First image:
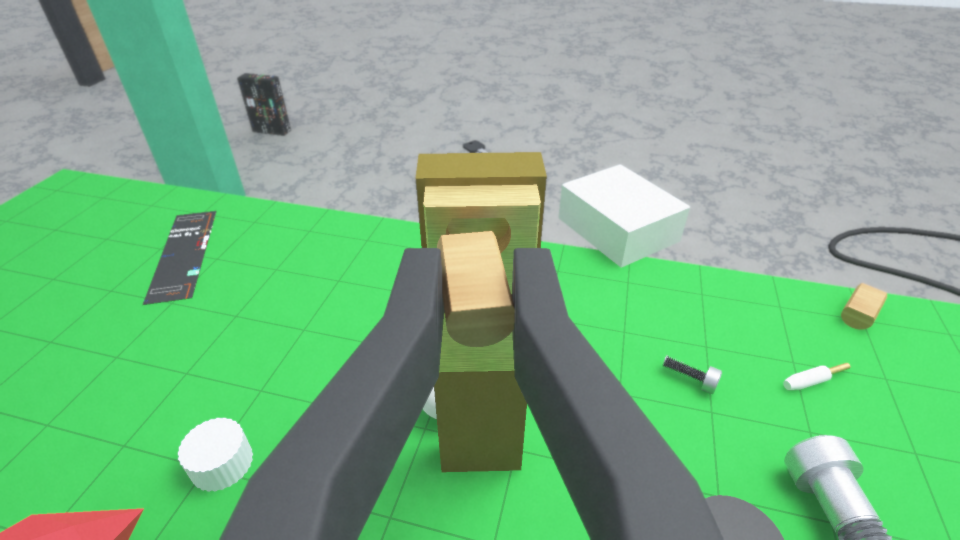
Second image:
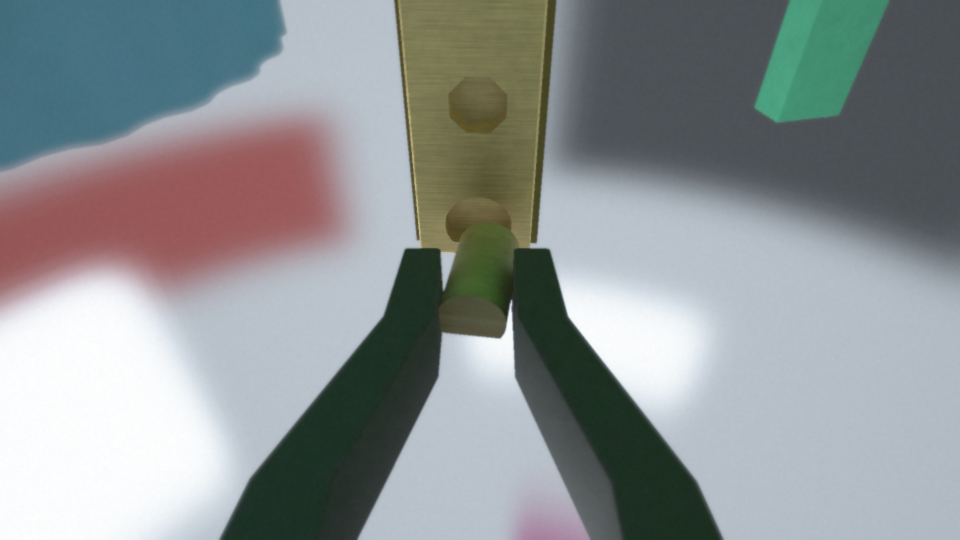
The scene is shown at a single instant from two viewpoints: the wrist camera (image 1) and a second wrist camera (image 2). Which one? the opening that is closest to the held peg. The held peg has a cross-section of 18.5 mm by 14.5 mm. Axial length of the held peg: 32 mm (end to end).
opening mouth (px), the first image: [478, 235]
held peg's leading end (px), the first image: [467, 247]
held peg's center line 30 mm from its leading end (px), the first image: [480, 316]
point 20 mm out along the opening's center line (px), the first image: [480, 275]
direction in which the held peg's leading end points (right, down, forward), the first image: [-0.13, -0.63, 0.76]
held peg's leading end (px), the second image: [489, 247]
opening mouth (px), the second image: [478, 225]
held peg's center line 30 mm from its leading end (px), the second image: [473, 315]
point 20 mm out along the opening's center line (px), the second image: [475, 265]
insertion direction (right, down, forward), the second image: [0.05, -0.63, 0.77]
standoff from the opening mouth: 8.7 mm
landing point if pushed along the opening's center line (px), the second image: [490, 230]
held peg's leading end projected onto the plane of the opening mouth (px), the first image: [466, 230]
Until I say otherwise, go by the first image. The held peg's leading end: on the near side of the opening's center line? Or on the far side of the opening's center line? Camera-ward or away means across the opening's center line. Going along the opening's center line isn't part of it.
near side
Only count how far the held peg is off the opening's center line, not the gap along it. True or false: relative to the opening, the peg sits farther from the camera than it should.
False
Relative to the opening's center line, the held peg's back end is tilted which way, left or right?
right
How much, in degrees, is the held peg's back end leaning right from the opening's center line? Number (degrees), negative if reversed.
6
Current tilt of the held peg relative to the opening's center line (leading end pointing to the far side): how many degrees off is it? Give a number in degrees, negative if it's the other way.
0
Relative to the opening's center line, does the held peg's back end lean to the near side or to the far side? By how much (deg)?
0°
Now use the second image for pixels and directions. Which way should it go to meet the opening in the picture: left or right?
Left
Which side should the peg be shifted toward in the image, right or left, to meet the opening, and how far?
Left, 3.8 mm
